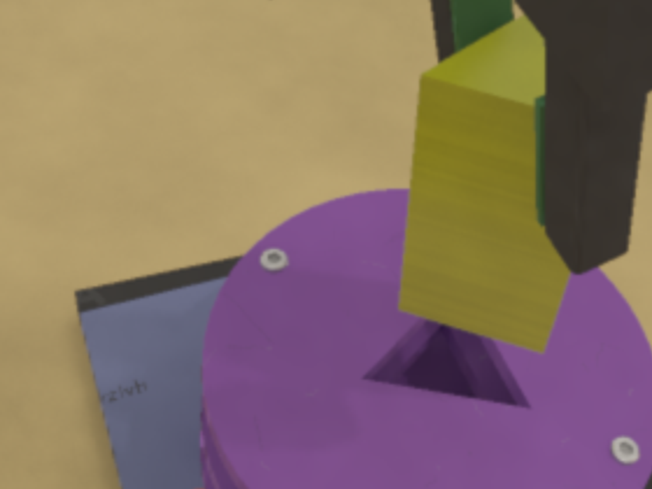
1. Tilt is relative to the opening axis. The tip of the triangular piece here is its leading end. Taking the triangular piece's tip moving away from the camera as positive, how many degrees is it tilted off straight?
7°
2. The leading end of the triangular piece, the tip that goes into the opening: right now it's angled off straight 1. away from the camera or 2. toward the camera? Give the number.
1
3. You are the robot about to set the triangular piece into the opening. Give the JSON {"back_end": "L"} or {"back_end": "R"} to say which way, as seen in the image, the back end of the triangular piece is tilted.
{"back_end": "L"}
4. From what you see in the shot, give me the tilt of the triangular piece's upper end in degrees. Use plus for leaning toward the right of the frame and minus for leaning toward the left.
-4°
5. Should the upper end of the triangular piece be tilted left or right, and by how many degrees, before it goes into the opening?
Right, 4 degrees
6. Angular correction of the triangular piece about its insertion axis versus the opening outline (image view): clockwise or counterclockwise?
counterclockwise
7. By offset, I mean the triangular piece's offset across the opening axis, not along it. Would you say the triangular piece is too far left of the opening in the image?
No
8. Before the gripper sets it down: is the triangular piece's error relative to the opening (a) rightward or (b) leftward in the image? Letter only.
a
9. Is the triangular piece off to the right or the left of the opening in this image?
The right
